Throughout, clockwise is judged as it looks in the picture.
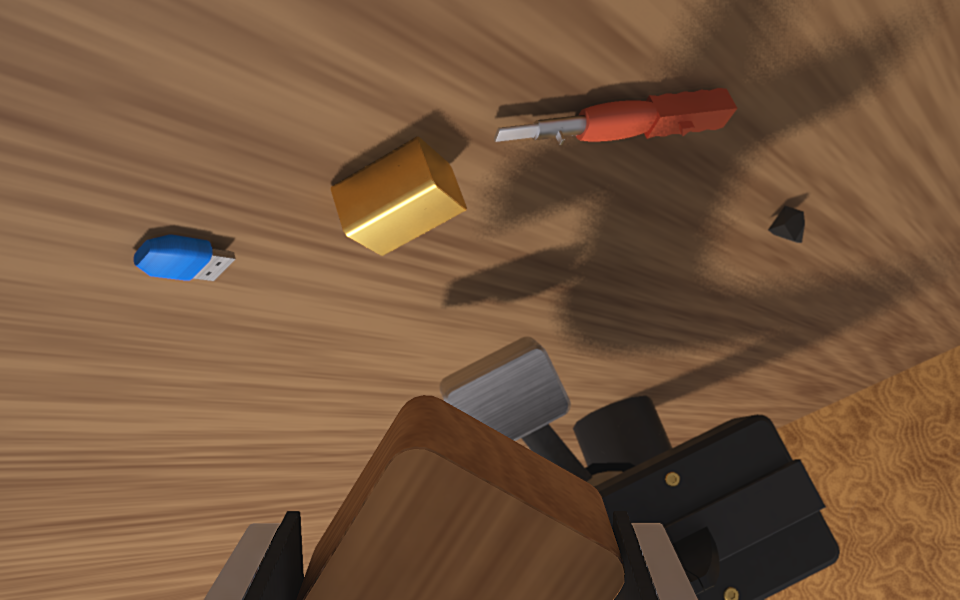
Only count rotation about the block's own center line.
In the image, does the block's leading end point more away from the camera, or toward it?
Away
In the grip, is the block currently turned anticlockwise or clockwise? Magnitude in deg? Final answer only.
31° clockwise
